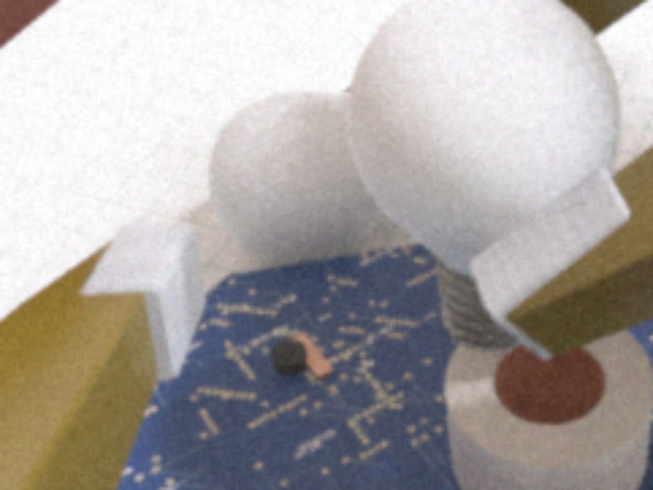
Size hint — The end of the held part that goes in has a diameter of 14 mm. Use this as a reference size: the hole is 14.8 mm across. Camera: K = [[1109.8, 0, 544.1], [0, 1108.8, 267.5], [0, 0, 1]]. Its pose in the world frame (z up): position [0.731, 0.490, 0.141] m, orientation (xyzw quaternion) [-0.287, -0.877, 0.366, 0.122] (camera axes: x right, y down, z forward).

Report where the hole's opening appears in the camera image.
[549, 380]

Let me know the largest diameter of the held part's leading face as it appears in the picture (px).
101

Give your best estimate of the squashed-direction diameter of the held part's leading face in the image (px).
73

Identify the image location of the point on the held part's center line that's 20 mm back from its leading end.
[488, 200]

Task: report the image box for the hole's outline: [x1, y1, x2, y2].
[494, 338, 605, 425]

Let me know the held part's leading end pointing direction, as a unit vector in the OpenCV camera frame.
[0.00, 0.72, 0.69]

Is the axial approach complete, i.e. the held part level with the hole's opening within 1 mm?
No

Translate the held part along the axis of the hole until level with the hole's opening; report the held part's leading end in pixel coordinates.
[494, 343]

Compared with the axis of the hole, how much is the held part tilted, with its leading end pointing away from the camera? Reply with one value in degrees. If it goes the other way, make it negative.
-1

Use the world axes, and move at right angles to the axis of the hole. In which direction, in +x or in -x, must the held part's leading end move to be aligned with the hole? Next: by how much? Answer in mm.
2.2 mm -x

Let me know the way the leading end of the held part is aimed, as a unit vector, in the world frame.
[0.01, 0.01, -1.00]

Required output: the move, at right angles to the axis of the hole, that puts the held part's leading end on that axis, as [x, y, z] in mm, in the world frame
[-2.2, 9.6, 0.0]

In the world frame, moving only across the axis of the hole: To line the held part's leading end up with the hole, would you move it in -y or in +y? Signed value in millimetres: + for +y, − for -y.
9.6

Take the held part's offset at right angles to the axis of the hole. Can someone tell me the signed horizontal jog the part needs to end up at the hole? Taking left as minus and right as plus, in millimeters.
+7.3 mm

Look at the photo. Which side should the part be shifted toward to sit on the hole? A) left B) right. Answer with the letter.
B

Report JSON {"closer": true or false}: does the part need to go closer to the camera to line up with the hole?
{"closer": true}
